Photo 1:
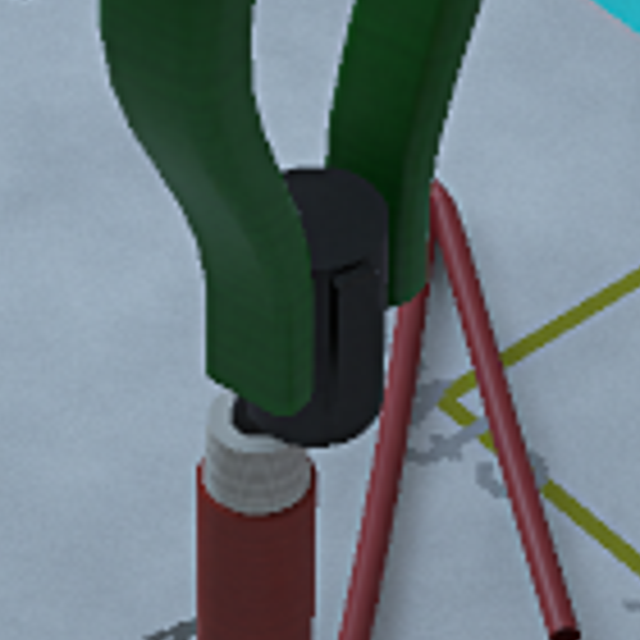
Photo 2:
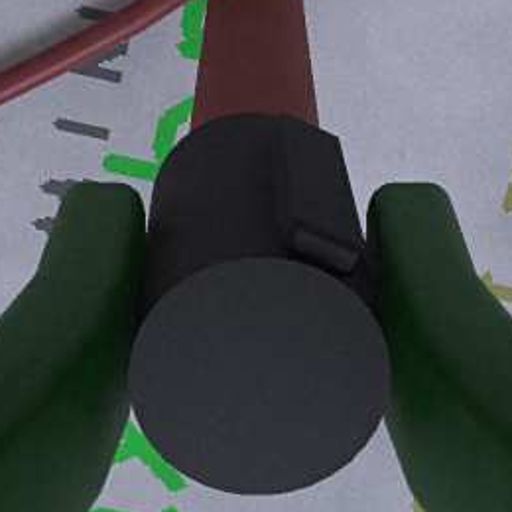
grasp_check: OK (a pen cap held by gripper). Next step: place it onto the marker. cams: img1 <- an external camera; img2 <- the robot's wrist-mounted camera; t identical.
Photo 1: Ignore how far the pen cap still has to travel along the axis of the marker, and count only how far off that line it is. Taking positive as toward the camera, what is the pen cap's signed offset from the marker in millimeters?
+5.1 mm
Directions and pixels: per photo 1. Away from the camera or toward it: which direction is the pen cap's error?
Toward the camera.
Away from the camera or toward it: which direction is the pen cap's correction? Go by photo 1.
Away from the camera.
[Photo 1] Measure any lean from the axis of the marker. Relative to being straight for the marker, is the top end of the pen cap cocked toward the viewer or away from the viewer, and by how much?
Toward the viewer, 2°
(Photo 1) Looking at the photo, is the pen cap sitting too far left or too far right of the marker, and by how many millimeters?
Too far right, 7.6 mm
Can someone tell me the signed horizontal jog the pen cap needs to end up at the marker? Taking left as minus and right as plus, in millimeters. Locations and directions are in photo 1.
-7.6 mm
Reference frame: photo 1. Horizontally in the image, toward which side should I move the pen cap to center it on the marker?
The left.
